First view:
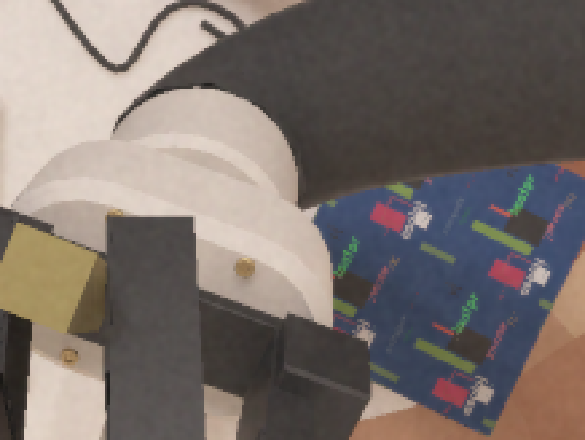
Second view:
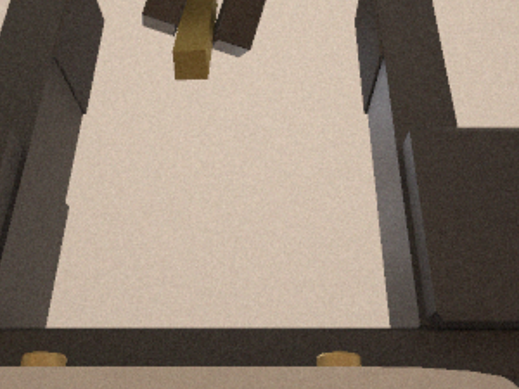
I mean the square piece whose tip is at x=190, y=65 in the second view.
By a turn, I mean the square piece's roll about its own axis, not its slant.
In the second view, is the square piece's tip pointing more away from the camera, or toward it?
Toward
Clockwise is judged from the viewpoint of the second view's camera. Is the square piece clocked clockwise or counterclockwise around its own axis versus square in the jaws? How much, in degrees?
22 deg counterclockwise
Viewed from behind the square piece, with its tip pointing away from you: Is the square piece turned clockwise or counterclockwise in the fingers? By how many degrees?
22 deg clockwise
